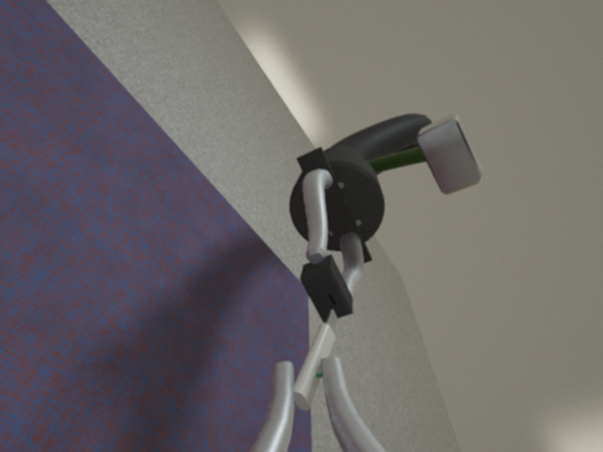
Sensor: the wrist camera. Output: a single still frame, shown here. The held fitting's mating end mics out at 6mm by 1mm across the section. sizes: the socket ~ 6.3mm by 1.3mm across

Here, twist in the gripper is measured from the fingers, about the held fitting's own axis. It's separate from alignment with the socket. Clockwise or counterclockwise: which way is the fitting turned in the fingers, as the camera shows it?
counterclockwise
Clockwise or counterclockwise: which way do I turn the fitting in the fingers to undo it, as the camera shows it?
clockwise
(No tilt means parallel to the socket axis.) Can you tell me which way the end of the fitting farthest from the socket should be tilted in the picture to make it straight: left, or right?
Right
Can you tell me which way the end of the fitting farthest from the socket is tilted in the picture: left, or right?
Left
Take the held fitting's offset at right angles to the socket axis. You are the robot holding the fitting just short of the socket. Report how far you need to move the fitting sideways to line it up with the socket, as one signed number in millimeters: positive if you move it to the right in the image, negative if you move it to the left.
-1 mm
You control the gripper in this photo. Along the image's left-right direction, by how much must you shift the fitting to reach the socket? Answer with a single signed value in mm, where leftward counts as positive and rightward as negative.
+1 mm
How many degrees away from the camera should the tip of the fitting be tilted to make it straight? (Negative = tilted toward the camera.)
8.3°
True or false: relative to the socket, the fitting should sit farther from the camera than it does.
False
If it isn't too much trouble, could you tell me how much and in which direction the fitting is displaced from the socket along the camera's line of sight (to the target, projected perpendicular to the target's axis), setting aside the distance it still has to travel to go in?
2 mm away from the camera
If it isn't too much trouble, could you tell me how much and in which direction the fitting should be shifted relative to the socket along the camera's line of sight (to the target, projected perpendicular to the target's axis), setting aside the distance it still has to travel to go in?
2 mm toward the camera
